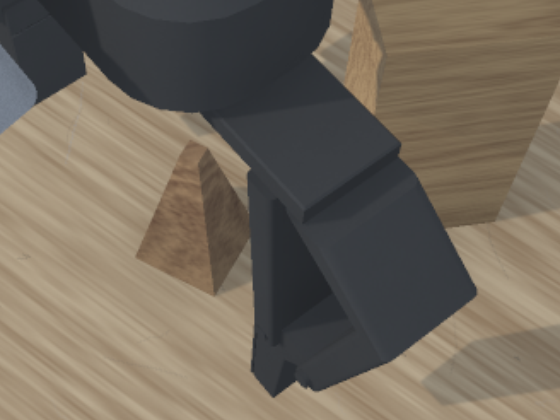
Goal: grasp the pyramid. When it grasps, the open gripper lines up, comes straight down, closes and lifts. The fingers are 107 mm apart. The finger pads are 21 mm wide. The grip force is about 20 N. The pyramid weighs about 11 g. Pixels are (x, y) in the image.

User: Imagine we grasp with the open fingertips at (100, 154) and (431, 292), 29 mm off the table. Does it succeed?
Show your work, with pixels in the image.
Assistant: Way in: clear.
The fingers overlap it by 25 mm from their tips.
Width at the pads: 16 mm
Once gripped, the pads press on it about 10° from head-on.
Weight: about 11 g
Center of mass: (195, 216), 0 mm horizontally from the middle of where it's gripped
The pads can hold that.
Answer: Yes.
